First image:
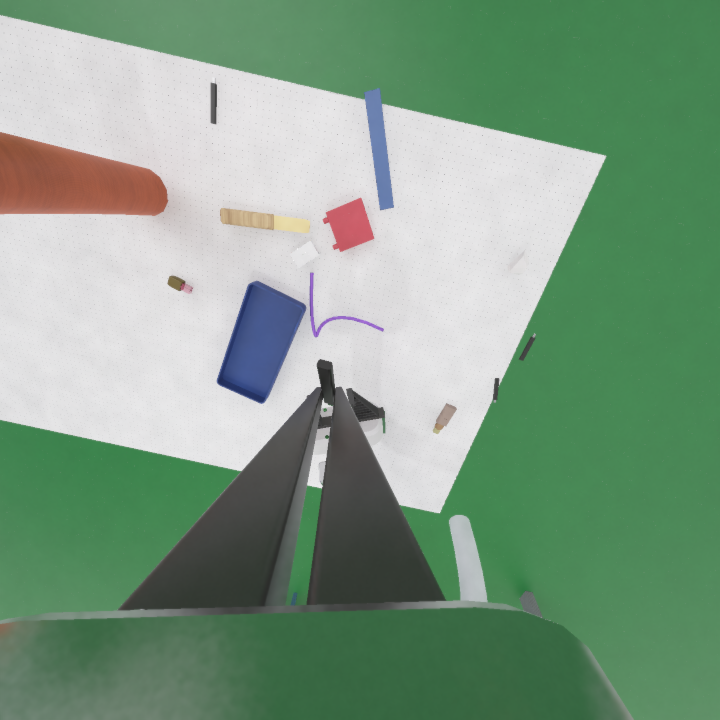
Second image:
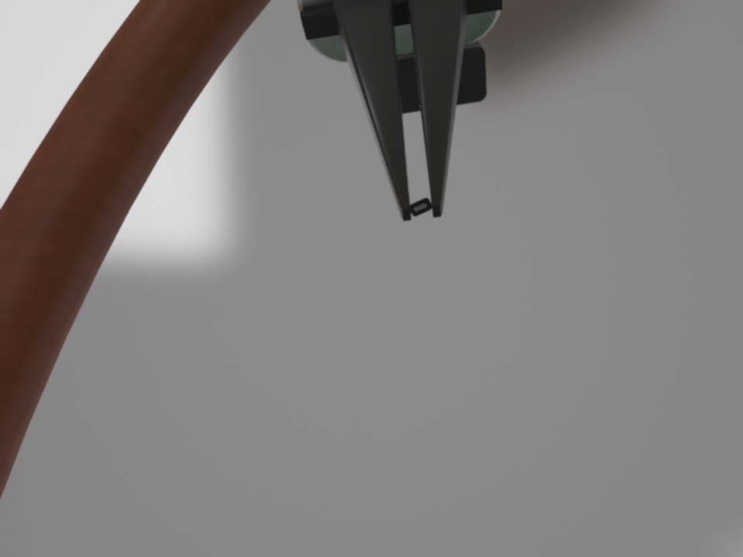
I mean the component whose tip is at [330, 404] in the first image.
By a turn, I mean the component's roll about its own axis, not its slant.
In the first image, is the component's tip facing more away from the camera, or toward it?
Away
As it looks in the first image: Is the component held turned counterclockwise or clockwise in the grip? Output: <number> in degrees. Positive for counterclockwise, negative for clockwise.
-17
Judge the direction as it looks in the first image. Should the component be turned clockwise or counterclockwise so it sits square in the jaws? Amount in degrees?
17 deg counterclockwise
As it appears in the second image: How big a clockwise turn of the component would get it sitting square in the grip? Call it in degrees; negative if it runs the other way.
+17
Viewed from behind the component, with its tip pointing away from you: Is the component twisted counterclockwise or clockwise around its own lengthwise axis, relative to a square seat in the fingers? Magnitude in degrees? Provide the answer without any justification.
17 deg clockwise
